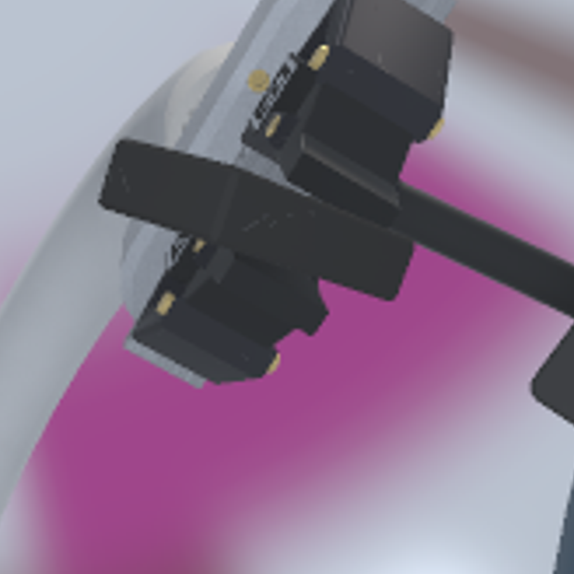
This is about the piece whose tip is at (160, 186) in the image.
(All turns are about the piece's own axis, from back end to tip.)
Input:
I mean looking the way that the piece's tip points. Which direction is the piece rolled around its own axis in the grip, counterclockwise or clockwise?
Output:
clockwise

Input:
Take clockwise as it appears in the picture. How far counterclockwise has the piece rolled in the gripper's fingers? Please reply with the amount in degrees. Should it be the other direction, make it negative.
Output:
18
